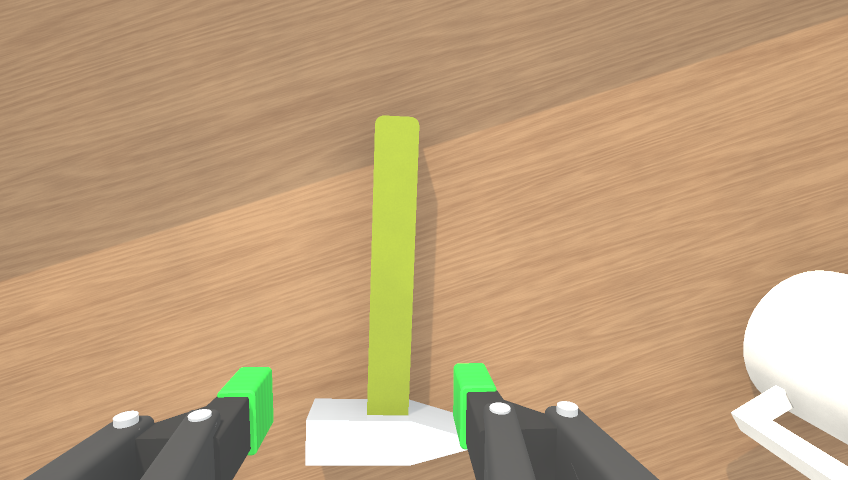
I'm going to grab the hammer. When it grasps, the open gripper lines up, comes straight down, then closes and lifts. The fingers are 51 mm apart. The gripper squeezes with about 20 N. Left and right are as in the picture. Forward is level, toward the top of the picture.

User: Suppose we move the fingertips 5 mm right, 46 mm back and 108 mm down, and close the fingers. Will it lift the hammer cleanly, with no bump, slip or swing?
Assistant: Yes
